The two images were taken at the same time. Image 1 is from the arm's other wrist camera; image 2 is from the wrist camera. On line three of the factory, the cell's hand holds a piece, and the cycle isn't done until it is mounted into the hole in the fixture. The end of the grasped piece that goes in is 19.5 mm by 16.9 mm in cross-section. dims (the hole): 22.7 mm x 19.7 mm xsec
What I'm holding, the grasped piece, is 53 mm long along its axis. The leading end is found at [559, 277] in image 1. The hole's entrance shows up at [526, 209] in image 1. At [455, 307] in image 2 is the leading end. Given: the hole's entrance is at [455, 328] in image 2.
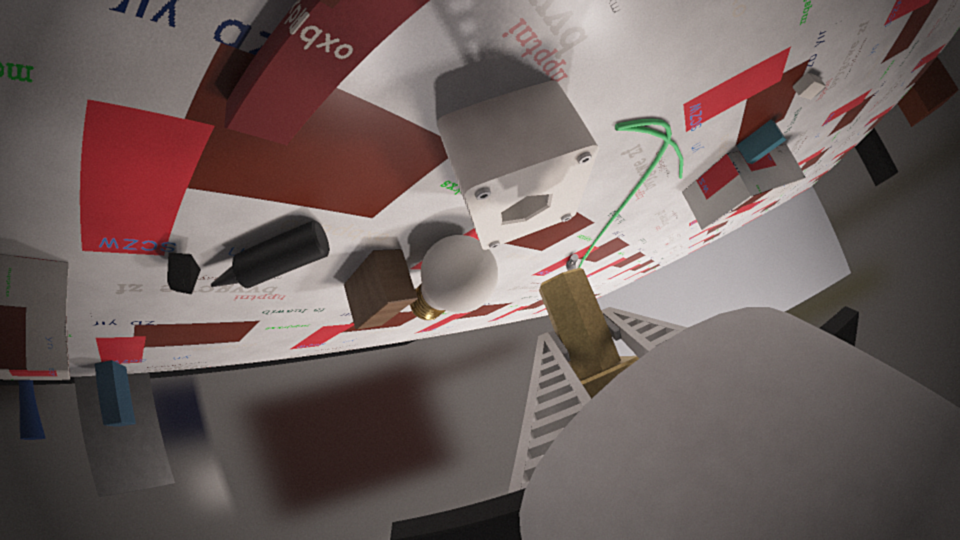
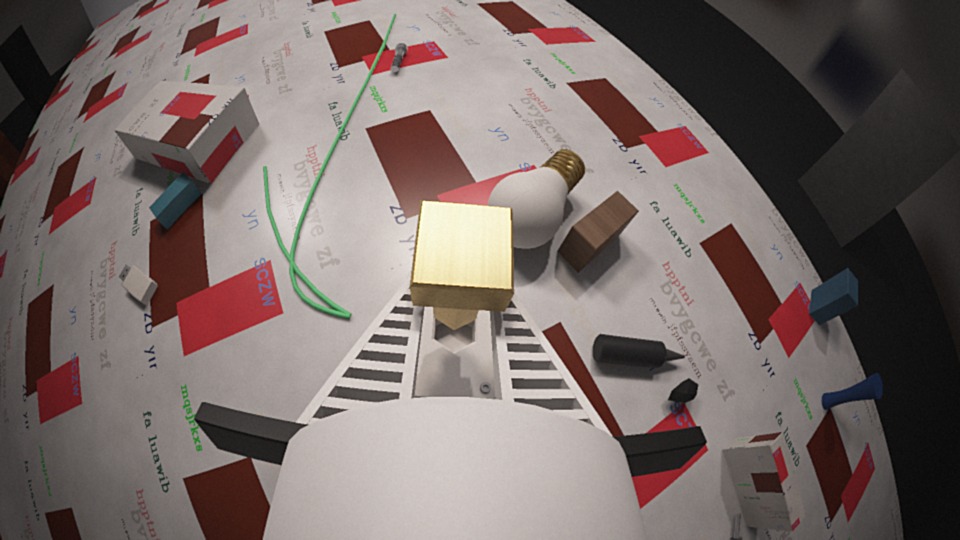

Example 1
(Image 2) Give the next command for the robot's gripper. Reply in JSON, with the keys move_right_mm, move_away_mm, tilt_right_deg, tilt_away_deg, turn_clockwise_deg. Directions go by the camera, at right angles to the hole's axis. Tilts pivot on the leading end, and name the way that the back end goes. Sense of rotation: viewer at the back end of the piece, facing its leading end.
{"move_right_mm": 1.3, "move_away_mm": 0.0, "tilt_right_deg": 0, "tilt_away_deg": 0, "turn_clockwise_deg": 0}

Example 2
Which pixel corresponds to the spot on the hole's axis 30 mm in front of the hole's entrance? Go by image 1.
[557, 280]

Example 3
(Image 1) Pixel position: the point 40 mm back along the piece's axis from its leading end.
[600, 379]

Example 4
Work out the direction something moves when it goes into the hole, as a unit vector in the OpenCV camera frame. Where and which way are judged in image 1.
[-0.34, -0.90, 0.26]

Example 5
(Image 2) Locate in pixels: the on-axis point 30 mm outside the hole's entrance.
[458, 307]

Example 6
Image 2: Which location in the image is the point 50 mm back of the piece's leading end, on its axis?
[464, 247]

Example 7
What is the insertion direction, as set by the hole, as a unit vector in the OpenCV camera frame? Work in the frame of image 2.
[-0.11, 0.43, 0.90]

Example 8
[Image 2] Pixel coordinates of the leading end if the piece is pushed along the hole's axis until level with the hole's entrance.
[452, 328]

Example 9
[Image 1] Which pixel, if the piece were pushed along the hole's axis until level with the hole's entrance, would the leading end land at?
[529, 208]
